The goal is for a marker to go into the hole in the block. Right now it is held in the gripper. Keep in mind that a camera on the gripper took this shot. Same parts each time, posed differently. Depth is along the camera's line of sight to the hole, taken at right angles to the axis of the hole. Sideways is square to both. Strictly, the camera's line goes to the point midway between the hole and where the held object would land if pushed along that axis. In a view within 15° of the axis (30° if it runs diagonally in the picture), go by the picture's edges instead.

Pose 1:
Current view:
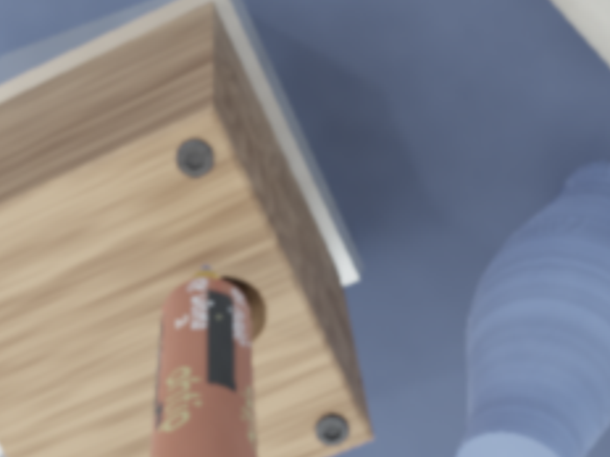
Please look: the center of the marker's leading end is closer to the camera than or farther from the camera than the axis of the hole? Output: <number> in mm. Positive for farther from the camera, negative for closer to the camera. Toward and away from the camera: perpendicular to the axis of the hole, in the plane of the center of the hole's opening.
-9.2
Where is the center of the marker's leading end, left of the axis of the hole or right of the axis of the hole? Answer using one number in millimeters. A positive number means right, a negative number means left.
-2.9
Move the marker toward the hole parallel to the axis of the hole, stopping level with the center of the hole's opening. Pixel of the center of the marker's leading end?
(206, 261)
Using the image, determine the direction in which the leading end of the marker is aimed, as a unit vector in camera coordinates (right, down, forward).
[-0.02, -0.49, 0.87]
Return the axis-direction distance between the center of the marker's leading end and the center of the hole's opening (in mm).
2.9

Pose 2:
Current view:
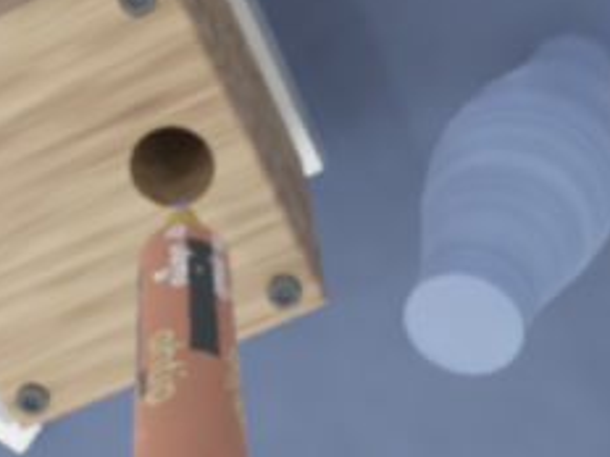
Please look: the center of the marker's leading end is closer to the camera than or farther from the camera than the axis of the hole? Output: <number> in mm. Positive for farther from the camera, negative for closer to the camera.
2.1
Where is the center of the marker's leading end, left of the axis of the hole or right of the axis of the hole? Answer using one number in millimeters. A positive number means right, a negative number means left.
1.9
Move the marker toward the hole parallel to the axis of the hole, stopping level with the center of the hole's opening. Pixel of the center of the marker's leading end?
(183, 181)
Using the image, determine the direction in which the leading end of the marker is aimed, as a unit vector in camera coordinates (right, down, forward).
[-0.05, -0.58, 0.81]
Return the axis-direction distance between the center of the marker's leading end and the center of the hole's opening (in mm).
9.8

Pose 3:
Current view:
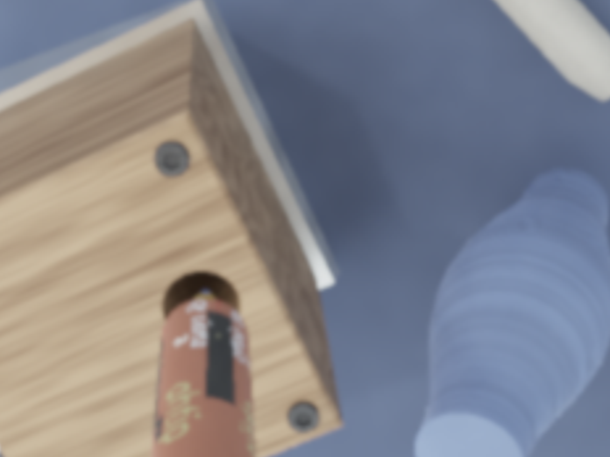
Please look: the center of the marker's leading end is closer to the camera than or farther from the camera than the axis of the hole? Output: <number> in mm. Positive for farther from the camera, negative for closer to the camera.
-9.6
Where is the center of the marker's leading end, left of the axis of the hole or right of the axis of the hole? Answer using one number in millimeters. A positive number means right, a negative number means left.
0.6
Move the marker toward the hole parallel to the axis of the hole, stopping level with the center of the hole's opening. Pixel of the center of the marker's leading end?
(205, 254)
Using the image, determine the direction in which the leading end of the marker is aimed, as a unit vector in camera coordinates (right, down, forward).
[-0.02, -0.45, 0.90]
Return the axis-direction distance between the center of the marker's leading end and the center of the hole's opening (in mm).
16.4

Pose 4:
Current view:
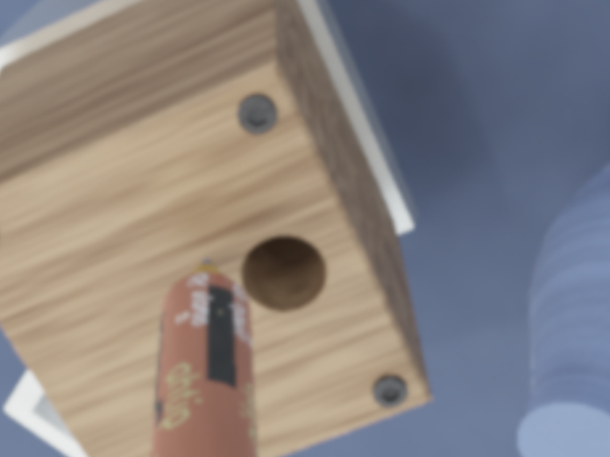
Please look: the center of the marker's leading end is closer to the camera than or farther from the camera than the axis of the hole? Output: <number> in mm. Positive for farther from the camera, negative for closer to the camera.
-2.5
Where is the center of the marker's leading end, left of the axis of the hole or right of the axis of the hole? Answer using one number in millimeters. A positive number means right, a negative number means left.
-11.9
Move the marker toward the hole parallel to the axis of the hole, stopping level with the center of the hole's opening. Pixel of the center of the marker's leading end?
(207, 258)
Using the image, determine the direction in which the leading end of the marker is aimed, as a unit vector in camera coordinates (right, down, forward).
[-0.02, -0.50, 0.87]
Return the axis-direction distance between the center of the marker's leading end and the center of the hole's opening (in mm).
1.3

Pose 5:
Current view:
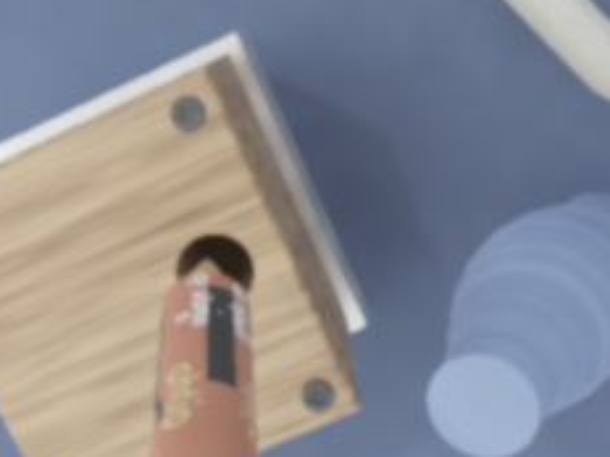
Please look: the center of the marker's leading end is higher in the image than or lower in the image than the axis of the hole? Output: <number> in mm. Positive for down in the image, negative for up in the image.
-5.3
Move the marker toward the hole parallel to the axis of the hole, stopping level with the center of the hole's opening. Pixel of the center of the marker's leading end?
(215, 241)
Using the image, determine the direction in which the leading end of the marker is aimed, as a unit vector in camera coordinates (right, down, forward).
[-0.02, -0.50, 0.87]
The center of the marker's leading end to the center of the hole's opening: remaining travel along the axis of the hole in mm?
Hard to tell from nearly end-on: probably 10 to 33 mm. A side view would help.

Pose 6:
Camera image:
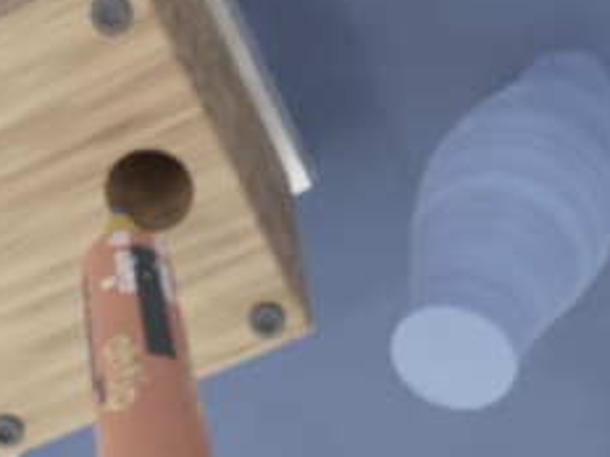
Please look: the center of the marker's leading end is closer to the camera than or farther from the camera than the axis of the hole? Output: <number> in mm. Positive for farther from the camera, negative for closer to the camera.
4.0
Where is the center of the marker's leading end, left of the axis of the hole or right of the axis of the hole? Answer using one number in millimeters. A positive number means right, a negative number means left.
-4.2
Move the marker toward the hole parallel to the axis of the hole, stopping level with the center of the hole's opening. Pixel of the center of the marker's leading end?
(117, 212)
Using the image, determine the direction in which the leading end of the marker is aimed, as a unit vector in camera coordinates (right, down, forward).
[-0.14, -0.57, 0.81]
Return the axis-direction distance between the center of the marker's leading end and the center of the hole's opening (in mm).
0.3

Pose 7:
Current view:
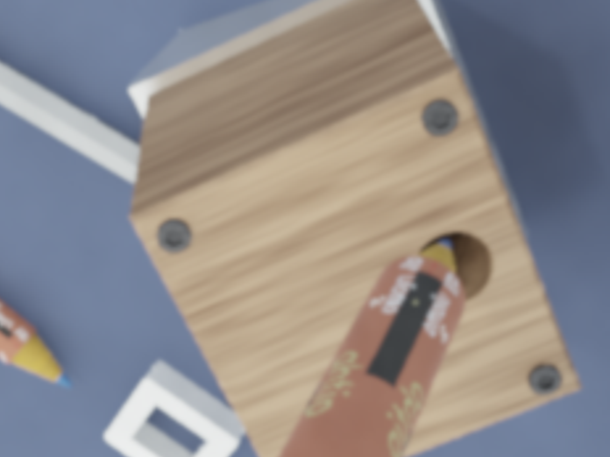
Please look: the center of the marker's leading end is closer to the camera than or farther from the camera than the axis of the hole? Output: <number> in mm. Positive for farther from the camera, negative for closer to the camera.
-15.3
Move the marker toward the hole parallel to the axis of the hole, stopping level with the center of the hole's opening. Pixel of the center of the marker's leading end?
(424, 188)
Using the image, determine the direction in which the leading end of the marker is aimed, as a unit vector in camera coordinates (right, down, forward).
[0.33, -0.52, 0.79]
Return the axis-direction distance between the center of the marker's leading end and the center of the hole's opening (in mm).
22.7

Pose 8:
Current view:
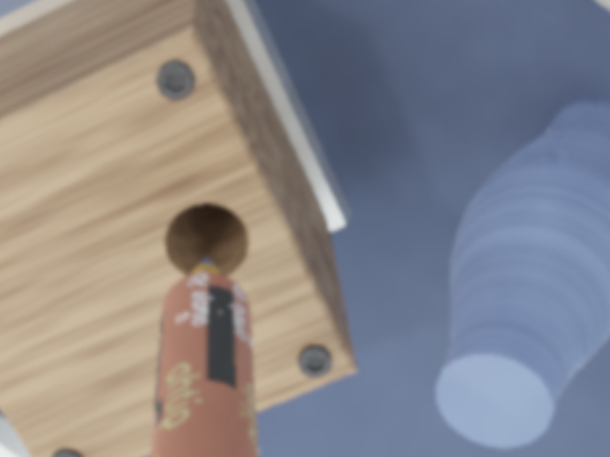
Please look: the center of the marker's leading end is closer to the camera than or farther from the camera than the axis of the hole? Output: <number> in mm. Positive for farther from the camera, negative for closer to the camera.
0.0
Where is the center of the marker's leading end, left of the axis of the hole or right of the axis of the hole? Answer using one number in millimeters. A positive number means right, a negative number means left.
0.0
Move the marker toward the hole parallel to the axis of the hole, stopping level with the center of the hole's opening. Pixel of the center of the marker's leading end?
(207, 242)
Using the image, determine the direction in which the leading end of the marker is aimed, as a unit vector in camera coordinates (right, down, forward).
[-0.02, -0.50, 0.87]
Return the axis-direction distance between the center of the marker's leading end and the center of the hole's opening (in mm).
7.9
